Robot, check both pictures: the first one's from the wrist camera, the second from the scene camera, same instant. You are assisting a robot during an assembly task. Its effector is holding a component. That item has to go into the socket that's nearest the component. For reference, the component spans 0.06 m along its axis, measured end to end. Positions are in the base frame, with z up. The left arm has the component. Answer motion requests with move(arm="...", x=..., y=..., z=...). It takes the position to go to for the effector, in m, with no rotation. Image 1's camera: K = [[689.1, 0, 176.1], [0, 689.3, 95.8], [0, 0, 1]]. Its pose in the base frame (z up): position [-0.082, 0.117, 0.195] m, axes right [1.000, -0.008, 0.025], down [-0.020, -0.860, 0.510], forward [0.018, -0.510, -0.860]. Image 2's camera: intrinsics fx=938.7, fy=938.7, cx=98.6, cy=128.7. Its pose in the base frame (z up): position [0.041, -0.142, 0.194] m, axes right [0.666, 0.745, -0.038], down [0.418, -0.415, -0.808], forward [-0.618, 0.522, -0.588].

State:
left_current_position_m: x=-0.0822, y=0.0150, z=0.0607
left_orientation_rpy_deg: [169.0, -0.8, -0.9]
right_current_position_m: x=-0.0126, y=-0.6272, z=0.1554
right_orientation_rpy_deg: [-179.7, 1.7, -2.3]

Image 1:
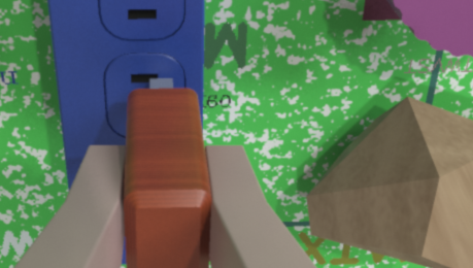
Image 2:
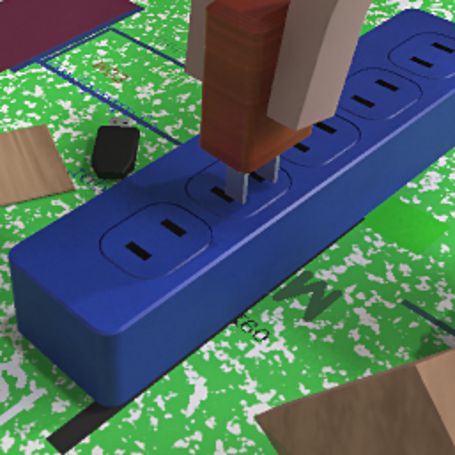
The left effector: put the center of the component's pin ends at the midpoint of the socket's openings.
move(arm="left", x=-0.0867, y=0.0151, z=0.0595)
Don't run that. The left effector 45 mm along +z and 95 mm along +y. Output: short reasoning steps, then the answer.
Now at x=-0.0822, y=0.0150, z=0.0607
Move by x=0.0000, y=0.0950, z=0.0450
x: -0.0822 + 0.0000 = -0.0822
y: 0.0150 + 0.0950 = 0.1100
z: 0.0607 + 0.0450 = 0.1057
=> move(arm="left", x=-0.0822, y=0.1100, z=0.1057)
